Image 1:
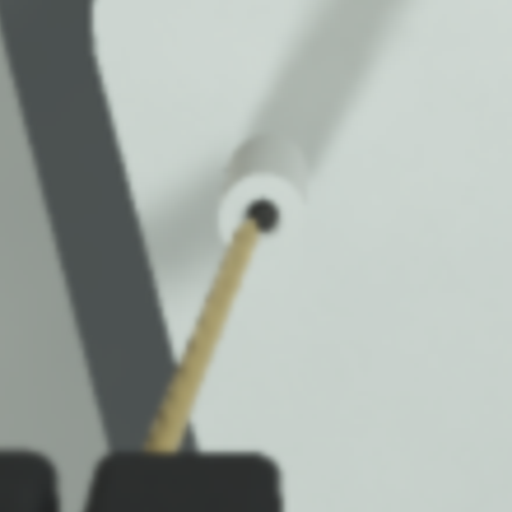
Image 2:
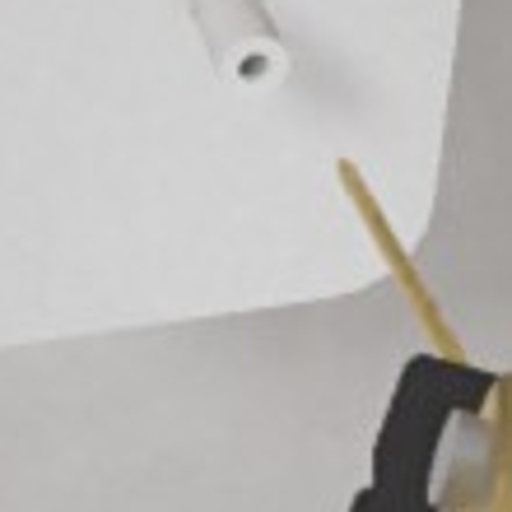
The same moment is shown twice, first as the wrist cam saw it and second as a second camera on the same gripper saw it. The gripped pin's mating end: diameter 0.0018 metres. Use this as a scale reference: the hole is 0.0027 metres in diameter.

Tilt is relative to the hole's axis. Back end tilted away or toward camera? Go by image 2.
toward

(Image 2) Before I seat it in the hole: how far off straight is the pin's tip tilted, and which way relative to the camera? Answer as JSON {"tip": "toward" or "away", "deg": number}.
{"tip": "away", "deg": 8}

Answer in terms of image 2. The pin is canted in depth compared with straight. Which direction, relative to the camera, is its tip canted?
Away from the camera

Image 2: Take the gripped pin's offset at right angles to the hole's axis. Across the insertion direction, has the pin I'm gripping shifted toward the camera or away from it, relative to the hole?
It has shifted away from the camera.

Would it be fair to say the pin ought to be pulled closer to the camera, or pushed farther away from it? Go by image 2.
pulled

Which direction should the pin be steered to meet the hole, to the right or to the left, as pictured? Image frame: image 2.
It should be steered to the left.
